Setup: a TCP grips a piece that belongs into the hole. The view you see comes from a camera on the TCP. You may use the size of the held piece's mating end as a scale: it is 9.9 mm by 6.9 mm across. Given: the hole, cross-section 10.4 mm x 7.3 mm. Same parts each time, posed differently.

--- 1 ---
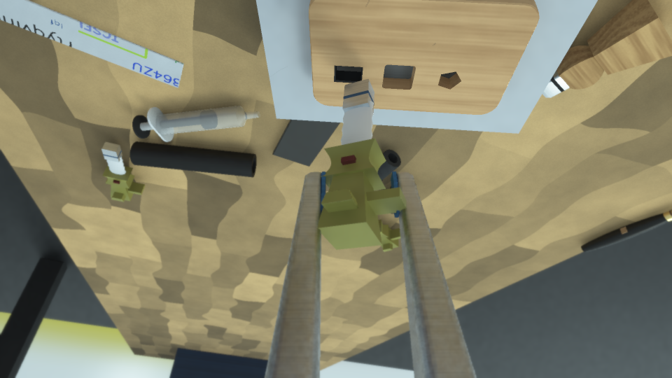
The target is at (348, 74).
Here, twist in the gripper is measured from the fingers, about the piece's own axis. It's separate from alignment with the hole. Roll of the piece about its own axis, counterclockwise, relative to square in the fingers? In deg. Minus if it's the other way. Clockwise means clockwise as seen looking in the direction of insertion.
22.9
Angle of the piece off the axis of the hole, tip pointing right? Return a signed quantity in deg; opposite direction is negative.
0.0
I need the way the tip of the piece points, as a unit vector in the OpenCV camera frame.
[0.08, -0.84, 0.54]
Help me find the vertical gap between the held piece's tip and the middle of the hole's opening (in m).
0.0072 m

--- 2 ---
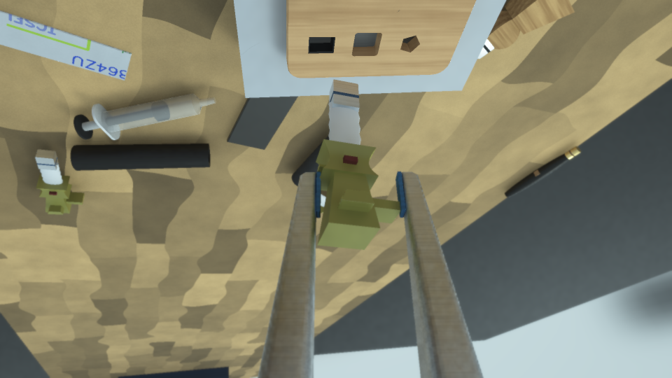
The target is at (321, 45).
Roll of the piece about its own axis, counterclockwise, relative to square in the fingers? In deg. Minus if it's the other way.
-13.8
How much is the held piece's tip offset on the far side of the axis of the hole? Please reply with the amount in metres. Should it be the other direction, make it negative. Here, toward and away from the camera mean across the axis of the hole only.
-0.0012
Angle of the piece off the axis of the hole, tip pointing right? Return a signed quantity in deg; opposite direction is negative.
8.0
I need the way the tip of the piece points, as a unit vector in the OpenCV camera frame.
[-0.01, -0.84, 0.55]
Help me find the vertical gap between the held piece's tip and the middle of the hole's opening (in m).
0.0292 m

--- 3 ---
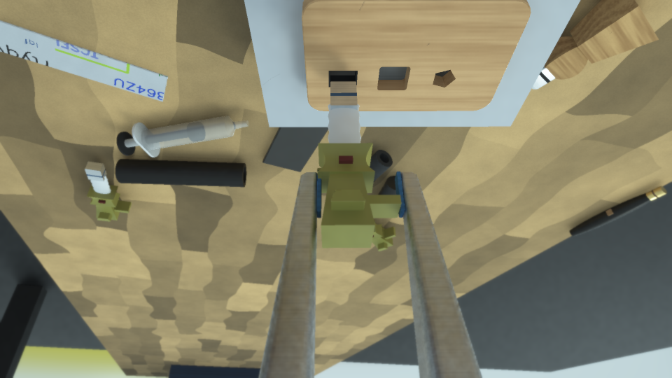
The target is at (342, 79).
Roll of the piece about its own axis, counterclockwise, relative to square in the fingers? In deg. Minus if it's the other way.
0.0
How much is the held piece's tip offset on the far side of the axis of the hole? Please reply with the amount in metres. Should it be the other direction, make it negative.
0.0000
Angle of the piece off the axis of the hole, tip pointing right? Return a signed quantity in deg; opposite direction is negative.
0.0
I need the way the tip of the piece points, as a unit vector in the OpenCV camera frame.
[-0.01, -0.84, 0.55]
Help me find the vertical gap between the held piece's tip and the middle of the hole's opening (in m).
0.0051 m

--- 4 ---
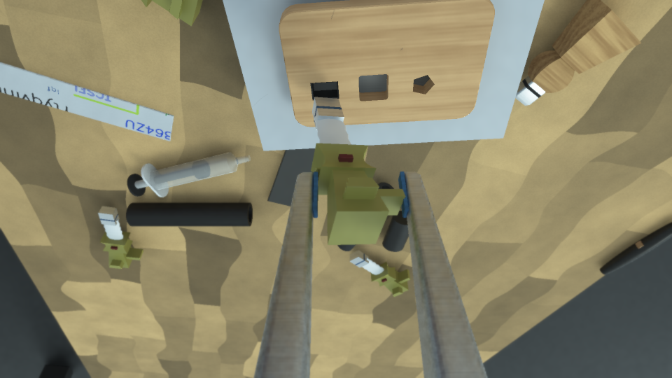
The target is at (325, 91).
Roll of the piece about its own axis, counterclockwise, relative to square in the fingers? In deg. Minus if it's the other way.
-10.5
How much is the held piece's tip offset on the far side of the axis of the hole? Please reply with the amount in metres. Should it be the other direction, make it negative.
0.0016
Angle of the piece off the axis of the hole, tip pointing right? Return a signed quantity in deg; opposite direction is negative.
-9.8
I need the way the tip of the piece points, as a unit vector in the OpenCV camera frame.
[-0.17, -0.71, 0.68]
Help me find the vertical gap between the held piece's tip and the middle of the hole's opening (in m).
0.0075 m

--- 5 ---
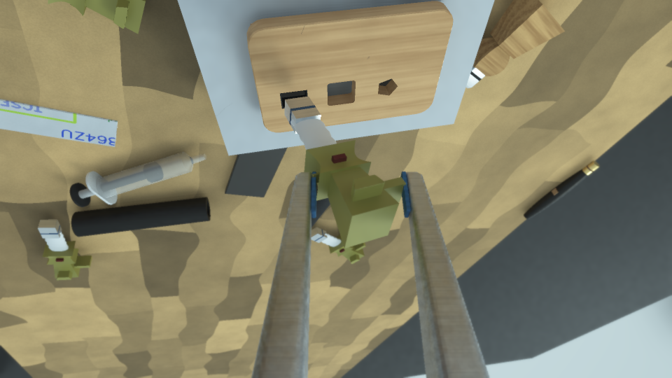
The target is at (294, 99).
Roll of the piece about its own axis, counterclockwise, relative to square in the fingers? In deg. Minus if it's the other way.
-7.4
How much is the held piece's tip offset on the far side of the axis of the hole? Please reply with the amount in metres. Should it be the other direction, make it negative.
-0.0049
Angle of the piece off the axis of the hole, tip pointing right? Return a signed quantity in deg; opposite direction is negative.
-13.4
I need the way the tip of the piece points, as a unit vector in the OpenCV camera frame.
[-0.41, -0.69, 0.60]
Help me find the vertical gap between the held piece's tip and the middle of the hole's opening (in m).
0.0090 m

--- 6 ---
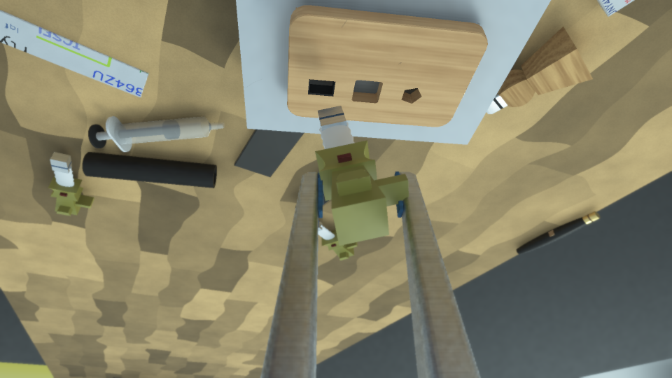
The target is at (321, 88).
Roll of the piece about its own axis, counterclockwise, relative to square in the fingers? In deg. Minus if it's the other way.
8.6
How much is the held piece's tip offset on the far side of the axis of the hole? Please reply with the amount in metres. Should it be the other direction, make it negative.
0.0009
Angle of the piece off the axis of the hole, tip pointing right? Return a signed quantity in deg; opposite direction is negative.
-7.5
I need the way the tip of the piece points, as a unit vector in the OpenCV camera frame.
[-0.15, -0.63, 0.77]
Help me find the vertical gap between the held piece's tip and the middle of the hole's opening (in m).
0.0158 m

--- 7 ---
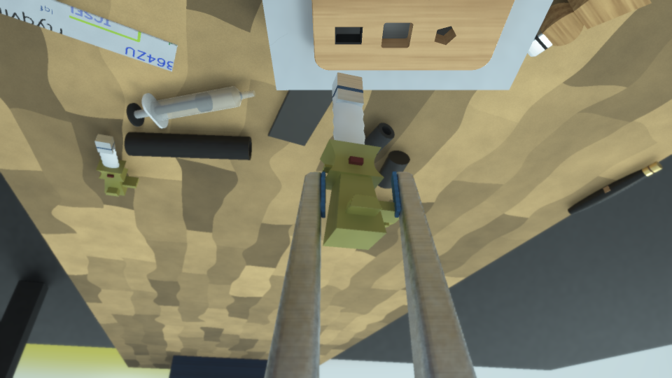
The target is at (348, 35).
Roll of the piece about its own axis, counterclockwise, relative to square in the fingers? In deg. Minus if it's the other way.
-16.1
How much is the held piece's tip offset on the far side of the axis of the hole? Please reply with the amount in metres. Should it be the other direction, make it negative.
0.0011
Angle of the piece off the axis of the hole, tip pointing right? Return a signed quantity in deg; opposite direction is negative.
-0.2
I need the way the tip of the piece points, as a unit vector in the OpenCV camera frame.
[-0.02, -0.88, 0.47]
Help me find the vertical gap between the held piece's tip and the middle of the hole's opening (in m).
0.0260 m

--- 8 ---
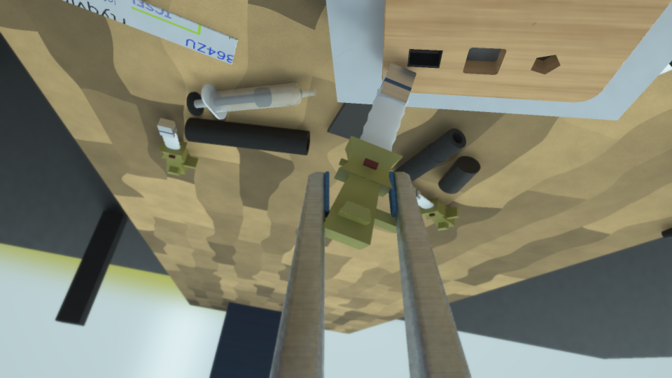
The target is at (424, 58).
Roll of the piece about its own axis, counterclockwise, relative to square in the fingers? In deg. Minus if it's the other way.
-8.0
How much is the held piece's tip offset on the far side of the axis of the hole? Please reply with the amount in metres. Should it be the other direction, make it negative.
0.0047
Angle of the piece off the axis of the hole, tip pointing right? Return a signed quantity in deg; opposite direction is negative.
12.3
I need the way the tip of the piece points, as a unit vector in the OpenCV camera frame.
[0.33, -0.90, 0.28]
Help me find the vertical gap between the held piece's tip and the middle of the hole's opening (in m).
0.0022 m
